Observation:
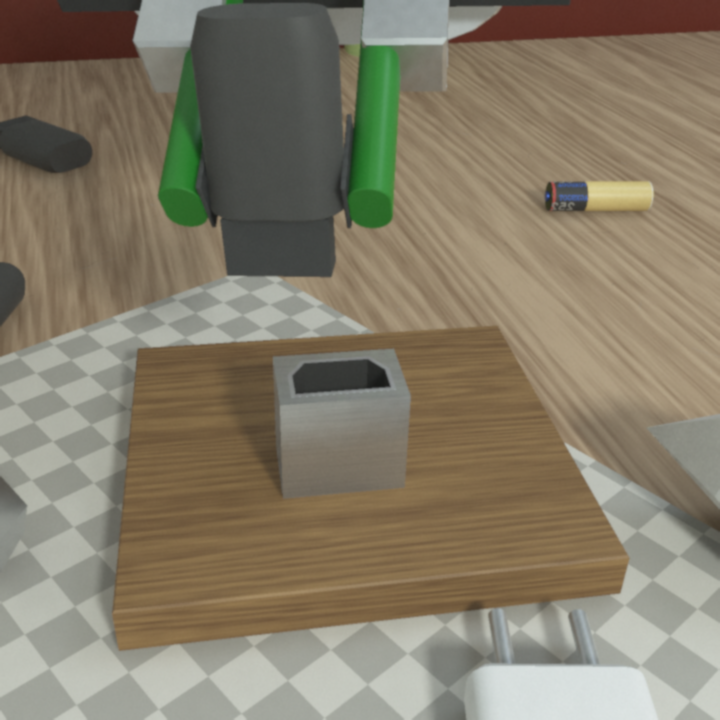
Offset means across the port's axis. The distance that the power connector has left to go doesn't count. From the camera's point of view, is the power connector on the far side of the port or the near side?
The near side
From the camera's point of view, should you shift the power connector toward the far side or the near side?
The far side
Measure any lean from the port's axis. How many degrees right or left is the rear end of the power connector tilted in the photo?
3.2° left.
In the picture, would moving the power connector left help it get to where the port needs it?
No
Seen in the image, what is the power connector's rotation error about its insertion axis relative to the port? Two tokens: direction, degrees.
clockwise 14.5
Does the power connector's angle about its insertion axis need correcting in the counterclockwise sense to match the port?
Yes.
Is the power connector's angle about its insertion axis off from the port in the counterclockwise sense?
No.
